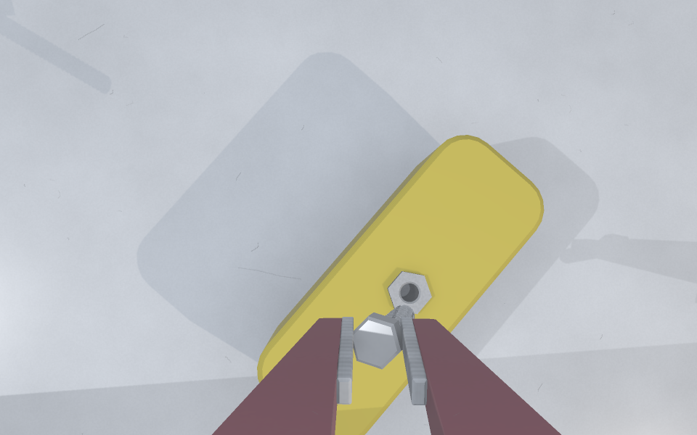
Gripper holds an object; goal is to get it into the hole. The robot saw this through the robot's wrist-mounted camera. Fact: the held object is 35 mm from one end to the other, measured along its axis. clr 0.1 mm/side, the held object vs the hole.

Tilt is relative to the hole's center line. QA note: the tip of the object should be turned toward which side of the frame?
Left
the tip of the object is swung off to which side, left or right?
right
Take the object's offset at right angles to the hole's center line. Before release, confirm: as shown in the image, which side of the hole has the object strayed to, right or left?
Left
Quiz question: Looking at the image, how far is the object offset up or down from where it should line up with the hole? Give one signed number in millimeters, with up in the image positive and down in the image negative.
-2 mm
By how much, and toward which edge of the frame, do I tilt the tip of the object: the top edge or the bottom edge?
2° toward the bottom edge
